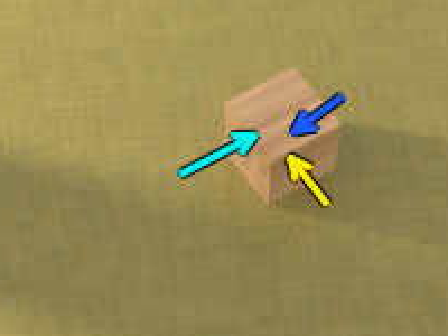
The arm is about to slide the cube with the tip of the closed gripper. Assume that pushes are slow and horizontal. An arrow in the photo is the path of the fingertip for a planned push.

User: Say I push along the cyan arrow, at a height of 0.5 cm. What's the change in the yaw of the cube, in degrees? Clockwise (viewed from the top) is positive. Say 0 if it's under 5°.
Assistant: 41
